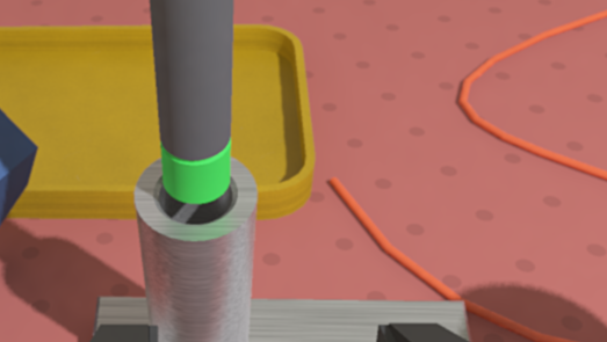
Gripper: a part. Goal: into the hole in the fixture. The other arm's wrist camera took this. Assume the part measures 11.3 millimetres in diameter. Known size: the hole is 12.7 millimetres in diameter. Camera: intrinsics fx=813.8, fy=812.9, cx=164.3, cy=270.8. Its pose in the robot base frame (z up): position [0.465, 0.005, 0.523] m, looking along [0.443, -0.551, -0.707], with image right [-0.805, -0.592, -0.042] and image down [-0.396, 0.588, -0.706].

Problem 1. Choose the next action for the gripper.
Move the part 1 mm closer to the camera. Then slide it straight in.
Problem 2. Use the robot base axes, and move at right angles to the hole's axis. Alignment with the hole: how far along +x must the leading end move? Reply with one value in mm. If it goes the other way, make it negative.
0
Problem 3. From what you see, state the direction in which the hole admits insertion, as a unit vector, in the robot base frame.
[0.08, -0.12, -0.99]
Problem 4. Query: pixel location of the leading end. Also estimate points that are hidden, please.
[196, 182]
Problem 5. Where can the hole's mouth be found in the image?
[195, 192]
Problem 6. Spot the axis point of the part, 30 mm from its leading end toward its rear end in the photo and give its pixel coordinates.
[192, 35]
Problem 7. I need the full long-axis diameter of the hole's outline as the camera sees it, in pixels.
75 px
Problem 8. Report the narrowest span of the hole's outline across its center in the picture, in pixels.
55 px
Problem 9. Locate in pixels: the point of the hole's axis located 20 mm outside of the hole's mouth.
[192, 104]
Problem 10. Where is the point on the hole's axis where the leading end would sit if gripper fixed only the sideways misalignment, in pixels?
[195, 184]
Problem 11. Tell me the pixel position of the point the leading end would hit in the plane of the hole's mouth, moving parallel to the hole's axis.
[196, 190]
